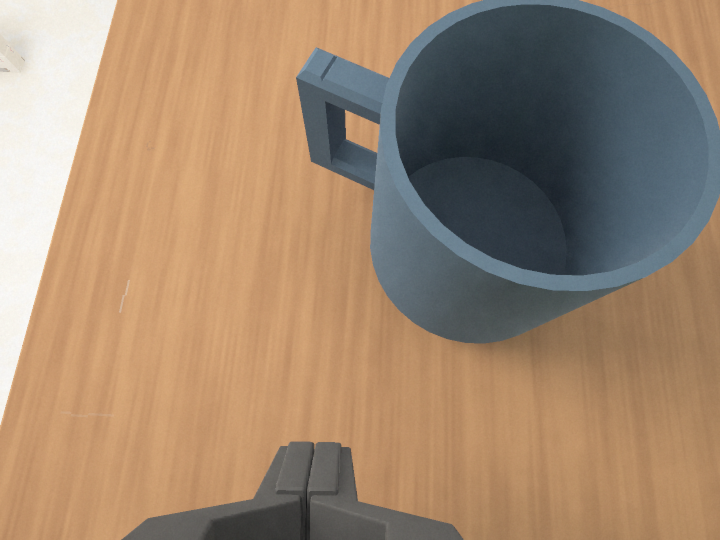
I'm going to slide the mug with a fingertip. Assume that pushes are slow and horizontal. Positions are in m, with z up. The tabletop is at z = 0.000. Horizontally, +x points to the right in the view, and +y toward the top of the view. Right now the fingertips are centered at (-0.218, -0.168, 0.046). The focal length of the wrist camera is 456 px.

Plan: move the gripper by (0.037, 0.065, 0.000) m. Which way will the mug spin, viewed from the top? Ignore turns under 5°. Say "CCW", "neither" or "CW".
neither

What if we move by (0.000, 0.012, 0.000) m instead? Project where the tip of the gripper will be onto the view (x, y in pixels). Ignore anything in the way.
(316, 432)

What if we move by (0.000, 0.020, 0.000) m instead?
(317, 401)

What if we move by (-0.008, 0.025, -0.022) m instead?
(296, 387)

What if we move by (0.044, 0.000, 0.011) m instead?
(497, 488)

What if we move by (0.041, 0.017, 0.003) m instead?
(473, 412)
